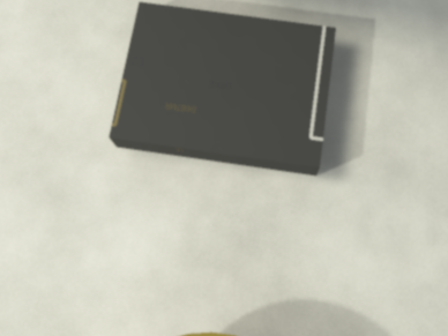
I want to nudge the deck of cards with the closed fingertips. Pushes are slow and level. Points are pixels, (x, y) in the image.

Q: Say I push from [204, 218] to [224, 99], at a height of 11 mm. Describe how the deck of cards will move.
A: It slides along with almost no turn.

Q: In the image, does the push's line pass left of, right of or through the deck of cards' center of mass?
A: Through it

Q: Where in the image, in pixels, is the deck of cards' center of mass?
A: [226, 87]

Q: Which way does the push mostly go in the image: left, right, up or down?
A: up
